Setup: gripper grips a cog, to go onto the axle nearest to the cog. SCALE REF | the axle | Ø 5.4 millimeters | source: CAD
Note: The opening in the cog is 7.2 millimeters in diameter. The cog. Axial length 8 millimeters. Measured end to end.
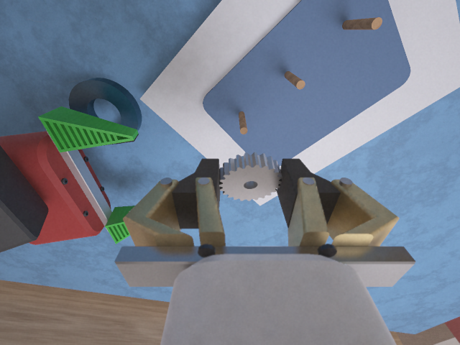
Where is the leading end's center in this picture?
[249, 173]
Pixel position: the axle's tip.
[243, 130]
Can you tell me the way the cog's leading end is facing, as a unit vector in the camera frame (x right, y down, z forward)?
[-0.04, -0.79, 0.61]
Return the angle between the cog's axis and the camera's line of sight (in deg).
53.0
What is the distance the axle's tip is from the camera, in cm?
14.9 cm
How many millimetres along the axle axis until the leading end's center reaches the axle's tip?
49.1 mm
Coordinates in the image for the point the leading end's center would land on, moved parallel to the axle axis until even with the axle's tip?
[243, 134]
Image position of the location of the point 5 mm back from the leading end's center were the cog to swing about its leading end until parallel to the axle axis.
[249, 178]
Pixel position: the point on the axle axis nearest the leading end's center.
[249, 169]
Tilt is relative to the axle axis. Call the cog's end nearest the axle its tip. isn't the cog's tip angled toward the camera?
yes
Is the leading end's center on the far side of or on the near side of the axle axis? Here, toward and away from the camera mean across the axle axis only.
Far side
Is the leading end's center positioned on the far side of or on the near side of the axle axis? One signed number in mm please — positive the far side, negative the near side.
2.6
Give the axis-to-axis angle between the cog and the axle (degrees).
17.0
